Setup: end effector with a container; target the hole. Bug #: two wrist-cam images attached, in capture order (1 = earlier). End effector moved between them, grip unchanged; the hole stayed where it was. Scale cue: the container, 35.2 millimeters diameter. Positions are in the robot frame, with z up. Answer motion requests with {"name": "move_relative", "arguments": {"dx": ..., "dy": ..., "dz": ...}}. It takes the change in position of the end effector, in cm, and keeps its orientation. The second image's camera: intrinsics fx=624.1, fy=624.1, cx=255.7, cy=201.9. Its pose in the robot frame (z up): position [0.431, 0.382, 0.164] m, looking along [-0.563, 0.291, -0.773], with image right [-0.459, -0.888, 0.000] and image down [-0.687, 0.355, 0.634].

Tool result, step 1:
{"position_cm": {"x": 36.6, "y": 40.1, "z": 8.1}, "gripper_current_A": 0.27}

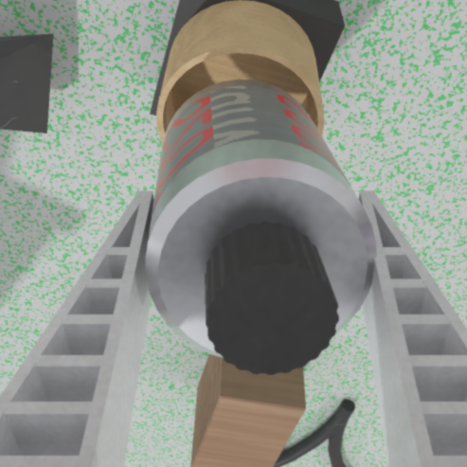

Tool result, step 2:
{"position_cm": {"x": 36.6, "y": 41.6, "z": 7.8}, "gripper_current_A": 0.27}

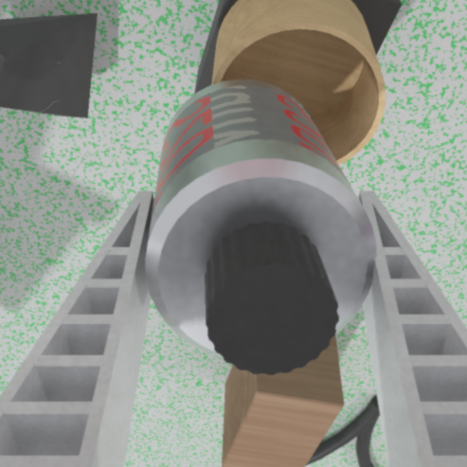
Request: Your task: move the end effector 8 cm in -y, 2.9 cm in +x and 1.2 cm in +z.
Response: {"name": "move_relative", "arguments": {"dx": 2.9, "dy": -8.0, "dz": 1.2}}
